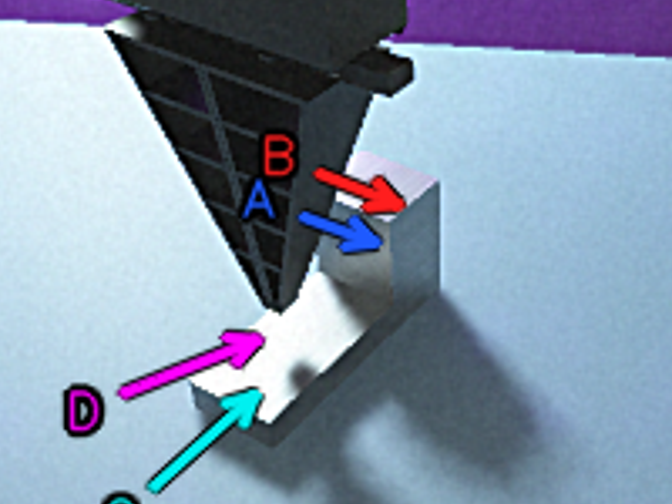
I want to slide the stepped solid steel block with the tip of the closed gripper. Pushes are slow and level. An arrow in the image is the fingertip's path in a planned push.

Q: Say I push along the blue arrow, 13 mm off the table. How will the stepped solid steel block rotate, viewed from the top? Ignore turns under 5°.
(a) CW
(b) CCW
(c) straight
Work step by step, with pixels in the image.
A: The push goes from [303, 217] to [374, 243].
In the image, it goes mostly right.
The center of mass is at [350, 279]. Projected to the push's height, it's at [350, 284].
The push's line passes above the center of mass.
Pushing right, above the center of mass, turns it clockwise.
Answer: a
